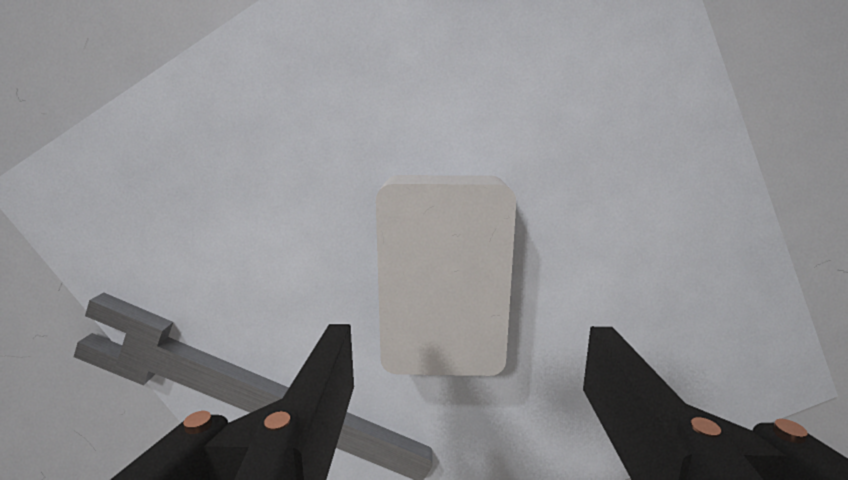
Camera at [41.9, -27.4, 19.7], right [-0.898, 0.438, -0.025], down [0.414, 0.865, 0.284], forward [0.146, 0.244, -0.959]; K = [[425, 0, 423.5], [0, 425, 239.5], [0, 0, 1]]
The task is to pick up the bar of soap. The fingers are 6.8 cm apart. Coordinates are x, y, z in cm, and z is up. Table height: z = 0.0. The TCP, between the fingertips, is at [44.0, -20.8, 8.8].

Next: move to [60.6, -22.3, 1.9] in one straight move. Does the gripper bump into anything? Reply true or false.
false

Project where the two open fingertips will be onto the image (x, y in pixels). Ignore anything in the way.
[73, 380] and [207, 382]

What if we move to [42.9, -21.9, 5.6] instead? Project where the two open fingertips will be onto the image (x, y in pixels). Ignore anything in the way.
[381, 272] and [574, 273]

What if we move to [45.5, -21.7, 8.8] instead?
[293, 352] and [526, 354]

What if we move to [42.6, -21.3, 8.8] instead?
[386, 326] and [626, 328]

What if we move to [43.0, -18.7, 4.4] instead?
[420, 329] and [591, 331]
